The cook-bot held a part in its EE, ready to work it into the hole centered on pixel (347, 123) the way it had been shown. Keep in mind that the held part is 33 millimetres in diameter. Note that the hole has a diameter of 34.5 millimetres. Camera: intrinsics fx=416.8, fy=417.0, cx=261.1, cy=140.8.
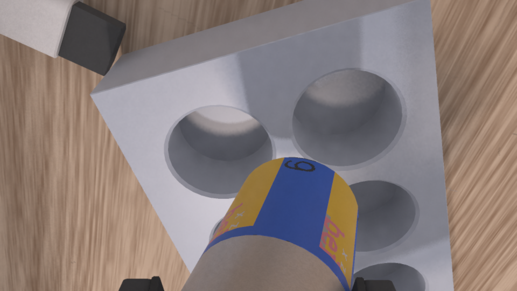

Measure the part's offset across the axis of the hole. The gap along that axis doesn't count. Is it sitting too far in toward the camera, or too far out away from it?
Too far out away from it
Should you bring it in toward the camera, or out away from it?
In toward the camera
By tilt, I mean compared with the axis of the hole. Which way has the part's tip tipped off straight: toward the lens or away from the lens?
Away from the lens, by 10°.
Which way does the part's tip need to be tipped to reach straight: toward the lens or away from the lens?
Toward the lens, by 10°.
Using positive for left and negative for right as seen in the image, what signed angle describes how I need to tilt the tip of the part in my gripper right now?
13°
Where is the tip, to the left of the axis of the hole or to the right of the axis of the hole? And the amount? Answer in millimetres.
Left, 19.8 mm
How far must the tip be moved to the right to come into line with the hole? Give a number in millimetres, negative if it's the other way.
19.8
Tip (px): (297, 210)
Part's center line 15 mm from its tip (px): (286, 244)
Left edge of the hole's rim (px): (293, 135)
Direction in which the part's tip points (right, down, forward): [0.25, -0.41, 0.88]
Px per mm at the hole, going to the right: 3.3
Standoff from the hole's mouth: 26.1 mm
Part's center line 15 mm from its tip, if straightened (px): (301, 250)
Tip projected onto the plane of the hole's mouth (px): (291, 157)
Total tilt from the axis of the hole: 16°
